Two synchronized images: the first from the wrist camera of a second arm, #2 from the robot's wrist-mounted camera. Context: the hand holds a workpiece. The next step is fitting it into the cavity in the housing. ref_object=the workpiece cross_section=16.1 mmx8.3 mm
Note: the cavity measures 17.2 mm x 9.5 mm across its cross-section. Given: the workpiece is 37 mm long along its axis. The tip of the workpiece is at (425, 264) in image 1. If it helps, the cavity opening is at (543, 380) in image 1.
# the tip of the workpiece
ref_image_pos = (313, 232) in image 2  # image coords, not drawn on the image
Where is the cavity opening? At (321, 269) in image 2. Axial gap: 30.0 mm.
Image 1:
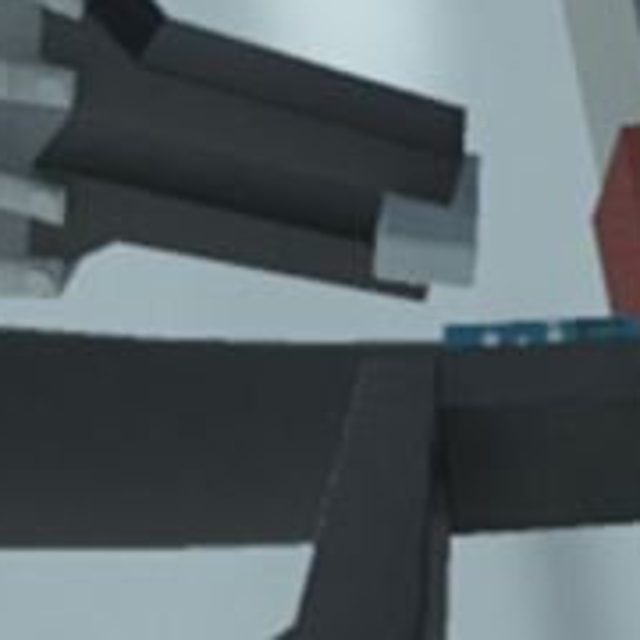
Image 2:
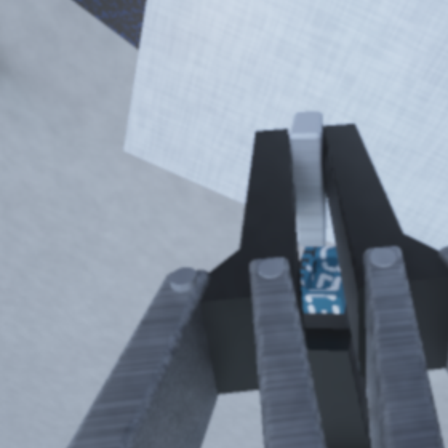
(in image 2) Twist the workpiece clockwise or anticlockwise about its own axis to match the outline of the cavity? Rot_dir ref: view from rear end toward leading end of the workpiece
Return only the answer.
clockwise
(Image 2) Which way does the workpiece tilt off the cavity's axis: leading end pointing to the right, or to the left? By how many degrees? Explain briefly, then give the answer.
Leading end at (313, 232)
30 mm back along its center line: (308, 145)
If it were straight, that would be at (292, 146)
The difference has a component of 15.1 px to the right
At about 3.56 px/mm, that's 15.1 / 3.56 = 4.2 mm
Its rear end leans asin(4.2 / 30) = 8° that way, so its leading end points to the left
Answer: left, 8°
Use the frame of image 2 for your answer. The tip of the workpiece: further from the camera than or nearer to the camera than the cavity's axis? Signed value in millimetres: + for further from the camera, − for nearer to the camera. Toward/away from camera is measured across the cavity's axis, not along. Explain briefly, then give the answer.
Image 2: leading end at (313, 232), cavity at (321, 269)
Image 1: leading end at (425, 264), cavity at (543, 380)
Let g be the gap along the axis, d the offset away from image 2's camera, and s the offset to the right in image 2
s ≈ 0.3 mm
In image 2 it looks 11.4 mm out along the axis: 0.77 g + 0.63 d = 11.4
In image 1 it looks -16.6 mm across the axis (right is positive): 0.9 d + 0.43 s = -16.6
Solving: g = 30.0 mm, d = -18.6 mm
Answer: -18.6
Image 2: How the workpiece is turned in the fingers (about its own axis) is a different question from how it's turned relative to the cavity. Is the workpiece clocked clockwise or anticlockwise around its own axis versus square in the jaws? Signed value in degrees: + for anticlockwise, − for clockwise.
-8
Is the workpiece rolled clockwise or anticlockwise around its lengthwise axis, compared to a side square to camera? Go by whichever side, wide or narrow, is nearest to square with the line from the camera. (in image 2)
clockwise
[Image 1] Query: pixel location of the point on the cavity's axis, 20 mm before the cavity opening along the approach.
(536, 323)
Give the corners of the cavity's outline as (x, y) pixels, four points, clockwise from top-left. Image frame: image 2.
(314, 254), (338, 254), (329, 286), (303, 286)
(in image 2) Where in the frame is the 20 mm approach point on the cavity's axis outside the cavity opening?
(310, 224)
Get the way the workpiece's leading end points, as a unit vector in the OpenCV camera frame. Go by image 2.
[0.03, 0.90, 0.44]
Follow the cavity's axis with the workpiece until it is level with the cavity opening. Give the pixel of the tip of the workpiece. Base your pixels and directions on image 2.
(330, 305)
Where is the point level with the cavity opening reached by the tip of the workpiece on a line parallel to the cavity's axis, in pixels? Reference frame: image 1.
(418, 342)
